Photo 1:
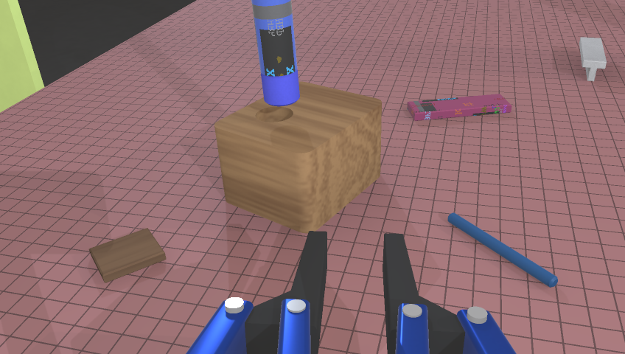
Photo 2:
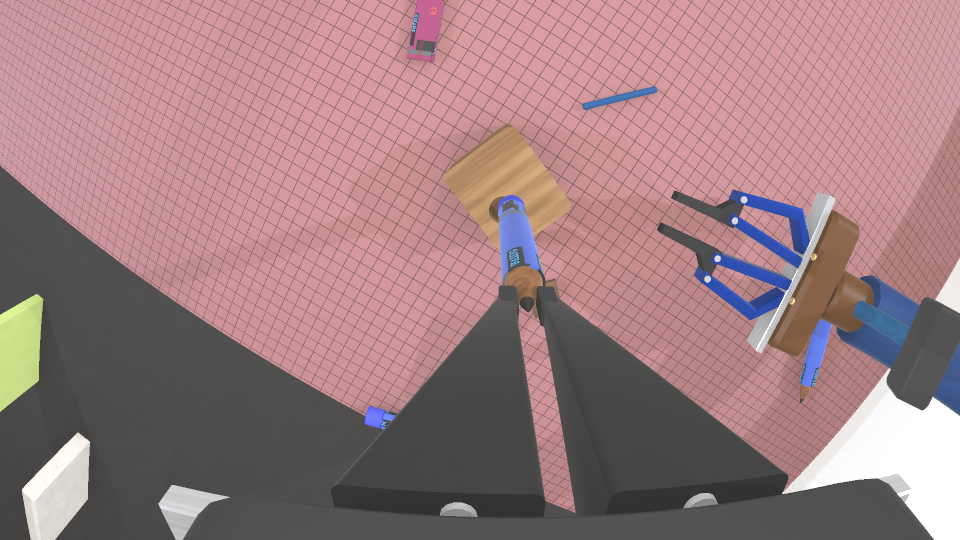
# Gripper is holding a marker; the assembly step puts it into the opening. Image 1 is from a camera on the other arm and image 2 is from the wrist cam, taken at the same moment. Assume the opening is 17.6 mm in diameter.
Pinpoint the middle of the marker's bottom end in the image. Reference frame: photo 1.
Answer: (282, 99)
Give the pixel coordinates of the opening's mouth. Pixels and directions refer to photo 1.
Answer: (274, 114)
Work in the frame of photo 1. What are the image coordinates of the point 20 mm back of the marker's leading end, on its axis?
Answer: (277, 57)
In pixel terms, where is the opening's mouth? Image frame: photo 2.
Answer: (503, 210)
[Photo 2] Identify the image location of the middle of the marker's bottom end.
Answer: (511, 207)
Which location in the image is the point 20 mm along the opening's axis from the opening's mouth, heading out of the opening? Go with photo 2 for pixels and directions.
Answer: (504, 217)
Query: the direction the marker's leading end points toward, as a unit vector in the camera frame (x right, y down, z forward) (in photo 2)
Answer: [0.02, -0.35, 0.94]
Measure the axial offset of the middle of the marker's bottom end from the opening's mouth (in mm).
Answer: 8.4
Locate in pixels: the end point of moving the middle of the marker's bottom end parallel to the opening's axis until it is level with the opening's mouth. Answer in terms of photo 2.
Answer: (510, 205)
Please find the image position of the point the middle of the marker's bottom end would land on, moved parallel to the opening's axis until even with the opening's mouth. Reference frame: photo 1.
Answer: (283, 116)
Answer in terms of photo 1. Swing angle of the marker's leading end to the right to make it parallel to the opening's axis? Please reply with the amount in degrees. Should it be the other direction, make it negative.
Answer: -2
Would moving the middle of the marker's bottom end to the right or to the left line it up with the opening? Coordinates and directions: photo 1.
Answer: left
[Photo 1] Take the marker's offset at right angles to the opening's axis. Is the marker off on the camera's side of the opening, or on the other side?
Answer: the camera's side
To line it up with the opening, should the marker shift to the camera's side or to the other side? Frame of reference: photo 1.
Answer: the other side
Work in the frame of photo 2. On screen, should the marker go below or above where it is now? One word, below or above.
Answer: below
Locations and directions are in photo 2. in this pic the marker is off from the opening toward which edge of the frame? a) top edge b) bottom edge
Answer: a
